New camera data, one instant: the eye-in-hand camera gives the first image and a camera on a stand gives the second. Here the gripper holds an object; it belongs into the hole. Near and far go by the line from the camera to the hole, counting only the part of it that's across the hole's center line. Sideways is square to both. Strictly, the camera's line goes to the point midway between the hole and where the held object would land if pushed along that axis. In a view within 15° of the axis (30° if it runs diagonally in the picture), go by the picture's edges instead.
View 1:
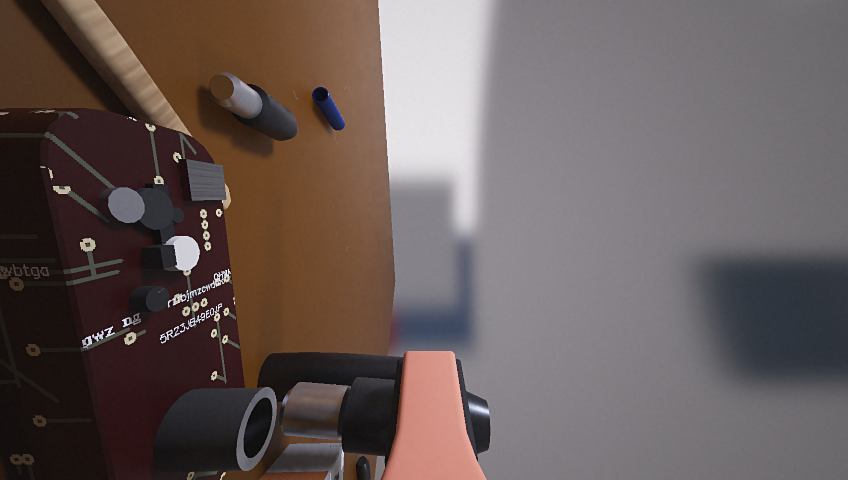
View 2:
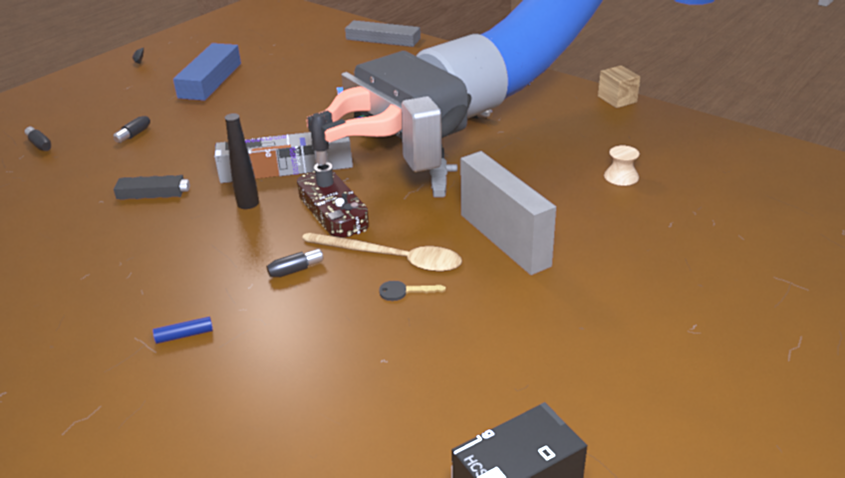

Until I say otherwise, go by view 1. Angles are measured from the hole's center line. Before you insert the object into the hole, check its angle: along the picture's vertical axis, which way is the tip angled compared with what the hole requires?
Up
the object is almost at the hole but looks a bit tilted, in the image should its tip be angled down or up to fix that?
its tip should be angled down.
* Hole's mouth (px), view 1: (258, 426)
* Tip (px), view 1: (288, 406)
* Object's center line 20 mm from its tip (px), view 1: (380, 414)
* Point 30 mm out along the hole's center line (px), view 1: (402, 423)
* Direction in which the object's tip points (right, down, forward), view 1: [-1.00, -0.06, 0.04]
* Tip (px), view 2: (321, 163)
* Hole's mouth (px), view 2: (323, 166)
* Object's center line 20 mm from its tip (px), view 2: (320, 140)
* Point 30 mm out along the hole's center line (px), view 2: (319, 134)
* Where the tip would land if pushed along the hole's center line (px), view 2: (322, 169)
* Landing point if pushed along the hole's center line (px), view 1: (262, 407)
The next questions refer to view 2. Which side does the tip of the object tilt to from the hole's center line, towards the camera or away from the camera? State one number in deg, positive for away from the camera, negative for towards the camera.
-5
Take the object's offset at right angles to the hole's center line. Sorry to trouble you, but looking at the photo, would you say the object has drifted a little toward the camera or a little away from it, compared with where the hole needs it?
toward
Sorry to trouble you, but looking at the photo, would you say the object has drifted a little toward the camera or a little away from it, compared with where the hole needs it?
toward
